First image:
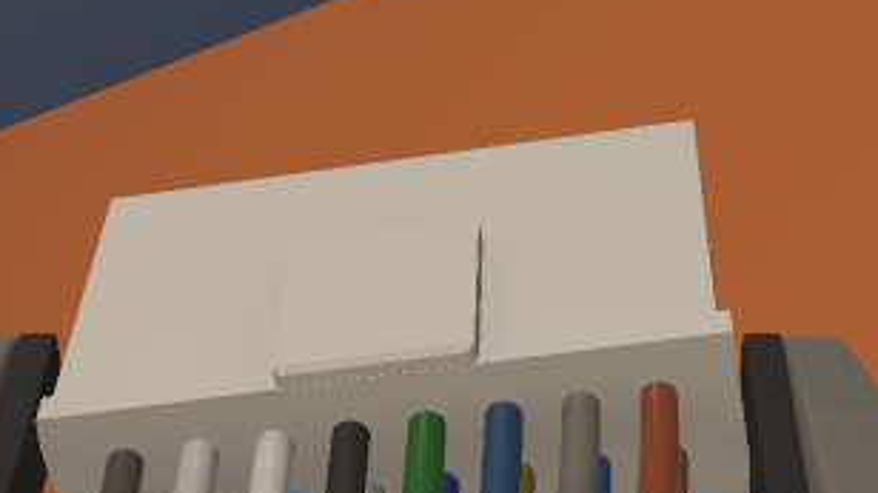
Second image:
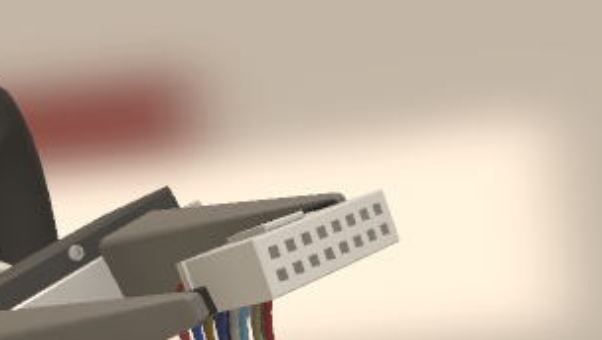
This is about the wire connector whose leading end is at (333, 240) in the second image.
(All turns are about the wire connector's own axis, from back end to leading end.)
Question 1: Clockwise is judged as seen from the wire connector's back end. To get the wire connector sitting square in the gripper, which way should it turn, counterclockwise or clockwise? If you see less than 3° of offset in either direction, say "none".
Clockwise
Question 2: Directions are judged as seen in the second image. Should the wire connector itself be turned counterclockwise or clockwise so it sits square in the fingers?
Counterclockwise
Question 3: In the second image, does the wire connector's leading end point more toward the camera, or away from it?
Toward
